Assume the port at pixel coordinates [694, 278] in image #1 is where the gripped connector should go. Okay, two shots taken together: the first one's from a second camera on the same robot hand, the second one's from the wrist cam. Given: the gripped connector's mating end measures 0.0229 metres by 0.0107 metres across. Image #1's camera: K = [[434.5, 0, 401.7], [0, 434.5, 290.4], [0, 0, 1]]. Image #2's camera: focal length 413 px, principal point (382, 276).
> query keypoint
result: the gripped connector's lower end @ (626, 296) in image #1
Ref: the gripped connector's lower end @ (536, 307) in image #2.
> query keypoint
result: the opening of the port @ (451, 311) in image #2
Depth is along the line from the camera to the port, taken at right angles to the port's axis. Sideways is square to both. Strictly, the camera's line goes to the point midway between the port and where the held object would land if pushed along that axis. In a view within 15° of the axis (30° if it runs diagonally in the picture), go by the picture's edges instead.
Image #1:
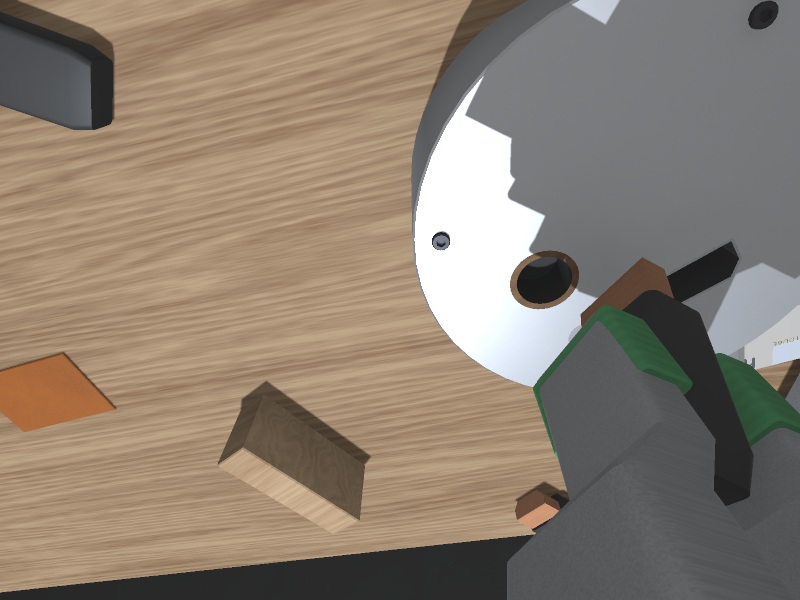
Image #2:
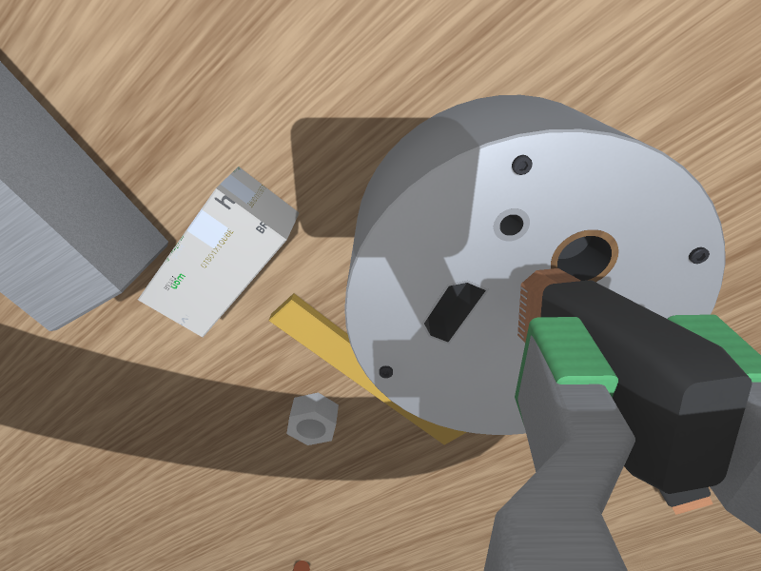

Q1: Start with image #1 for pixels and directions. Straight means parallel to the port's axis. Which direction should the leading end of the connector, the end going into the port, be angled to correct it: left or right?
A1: left
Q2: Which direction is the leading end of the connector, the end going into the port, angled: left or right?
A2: right
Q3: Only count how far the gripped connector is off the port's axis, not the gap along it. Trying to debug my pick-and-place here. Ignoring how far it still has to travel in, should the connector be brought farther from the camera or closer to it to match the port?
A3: Farther
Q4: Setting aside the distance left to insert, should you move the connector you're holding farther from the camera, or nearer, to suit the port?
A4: Farther
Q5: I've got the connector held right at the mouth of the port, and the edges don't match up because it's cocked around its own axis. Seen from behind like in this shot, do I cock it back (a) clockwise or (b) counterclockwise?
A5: a
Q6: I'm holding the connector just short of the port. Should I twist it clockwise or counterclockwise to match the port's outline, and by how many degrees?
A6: Clockwise, 27 degrees.
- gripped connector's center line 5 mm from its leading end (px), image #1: (629, 308)
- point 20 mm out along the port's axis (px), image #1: (740, 319)
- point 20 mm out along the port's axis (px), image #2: (460, 354)
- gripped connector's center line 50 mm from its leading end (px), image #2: (681, 418)
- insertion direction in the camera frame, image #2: [0.01, -0.53, 0.85]
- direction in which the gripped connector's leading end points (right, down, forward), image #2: [-0.15, -0.32, 0.94]
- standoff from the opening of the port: 11.0 mm
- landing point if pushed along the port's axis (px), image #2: (525, 286)
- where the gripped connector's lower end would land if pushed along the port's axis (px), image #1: (610, 275)
